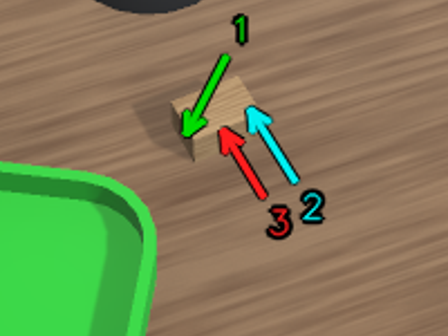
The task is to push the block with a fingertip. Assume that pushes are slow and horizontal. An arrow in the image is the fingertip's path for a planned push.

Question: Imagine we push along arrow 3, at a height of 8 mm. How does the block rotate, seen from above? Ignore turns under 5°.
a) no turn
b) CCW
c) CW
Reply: a

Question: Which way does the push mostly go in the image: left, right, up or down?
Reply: up

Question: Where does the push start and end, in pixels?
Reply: From (263, 195) to (223, 131)
